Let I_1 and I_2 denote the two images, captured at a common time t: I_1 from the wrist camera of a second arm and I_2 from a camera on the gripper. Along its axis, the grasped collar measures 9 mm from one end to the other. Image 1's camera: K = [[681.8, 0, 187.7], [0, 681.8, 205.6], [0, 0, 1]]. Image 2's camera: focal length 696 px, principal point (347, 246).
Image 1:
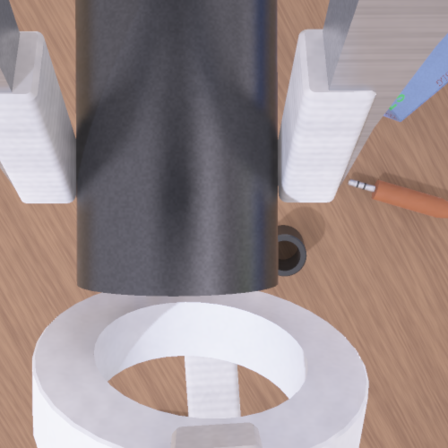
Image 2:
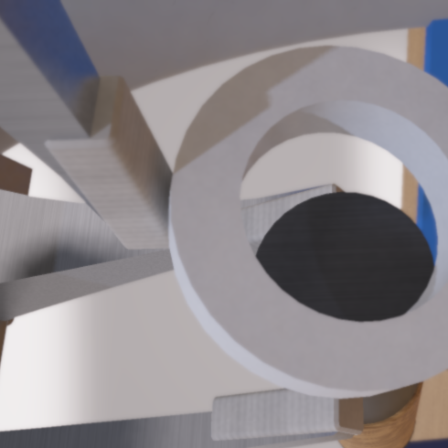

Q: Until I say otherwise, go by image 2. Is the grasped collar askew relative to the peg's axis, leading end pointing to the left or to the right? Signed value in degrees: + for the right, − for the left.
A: -18

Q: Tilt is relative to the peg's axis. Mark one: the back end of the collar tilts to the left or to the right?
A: right

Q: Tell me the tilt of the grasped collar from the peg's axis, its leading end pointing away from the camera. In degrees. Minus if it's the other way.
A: 8

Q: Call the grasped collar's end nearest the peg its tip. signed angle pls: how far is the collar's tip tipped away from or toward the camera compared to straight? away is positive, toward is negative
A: +8°

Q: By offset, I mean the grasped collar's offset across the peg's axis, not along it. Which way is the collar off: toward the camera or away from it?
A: Away from the camera, 3 mm.

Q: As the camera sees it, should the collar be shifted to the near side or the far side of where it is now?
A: the near side

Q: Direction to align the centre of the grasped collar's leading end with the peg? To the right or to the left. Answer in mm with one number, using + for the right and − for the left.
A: -1

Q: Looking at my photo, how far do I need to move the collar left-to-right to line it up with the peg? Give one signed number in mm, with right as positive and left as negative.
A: -1 mm

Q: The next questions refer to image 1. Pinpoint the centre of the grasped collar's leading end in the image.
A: (200, 351)

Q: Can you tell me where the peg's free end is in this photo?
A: (177, 282)

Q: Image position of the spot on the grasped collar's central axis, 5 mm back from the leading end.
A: (198, 386)

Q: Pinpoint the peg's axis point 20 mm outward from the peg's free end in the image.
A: (178, 445)

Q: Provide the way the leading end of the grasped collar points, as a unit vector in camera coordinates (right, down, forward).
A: [0.07, -0.94, -0.33]

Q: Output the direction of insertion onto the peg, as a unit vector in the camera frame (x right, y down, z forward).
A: [0.00, -1.00, -0.01]

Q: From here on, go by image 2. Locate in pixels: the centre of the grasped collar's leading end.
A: (338, 230)

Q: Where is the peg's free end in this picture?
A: (342, 274)

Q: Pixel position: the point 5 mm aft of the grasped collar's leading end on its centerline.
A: (349, 216)

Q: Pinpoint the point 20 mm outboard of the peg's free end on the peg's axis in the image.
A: (329, 212)

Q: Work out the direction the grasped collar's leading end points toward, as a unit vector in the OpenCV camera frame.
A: [-0.26, 0.29, 0.92]

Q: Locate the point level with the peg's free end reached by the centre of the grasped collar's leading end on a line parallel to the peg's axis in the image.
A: (343, 254)

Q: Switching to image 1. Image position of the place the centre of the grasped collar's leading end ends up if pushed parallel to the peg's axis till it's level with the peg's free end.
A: (200, 282)

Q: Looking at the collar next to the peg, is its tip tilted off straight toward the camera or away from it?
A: Its tip is tilted off toward the camera.

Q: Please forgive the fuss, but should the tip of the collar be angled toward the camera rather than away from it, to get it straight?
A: No

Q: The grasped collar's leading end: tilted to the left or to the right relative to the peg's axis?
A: right
